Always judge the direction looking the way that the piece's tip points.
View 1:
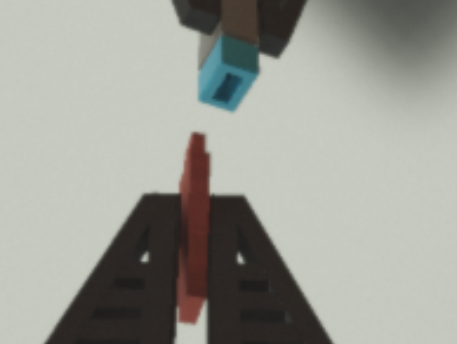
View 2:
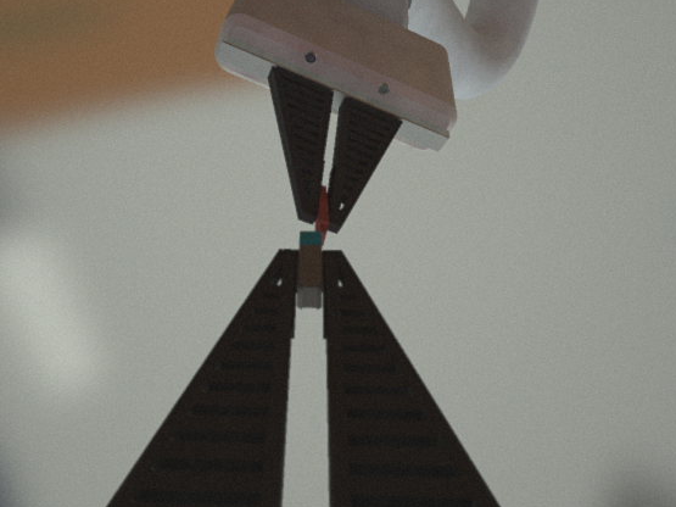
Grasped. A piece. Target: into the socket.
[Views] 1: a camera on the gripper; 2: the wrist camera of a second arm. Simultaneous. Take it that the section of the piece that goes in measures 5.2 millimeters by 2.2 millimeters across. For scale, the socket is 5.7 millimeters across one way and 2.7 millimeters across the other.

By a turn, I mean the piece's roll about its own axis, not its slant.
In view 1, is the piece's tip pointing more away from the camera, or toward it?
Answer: away

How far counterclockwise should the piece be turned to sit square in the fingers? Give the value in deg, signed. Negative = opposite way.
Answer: 11
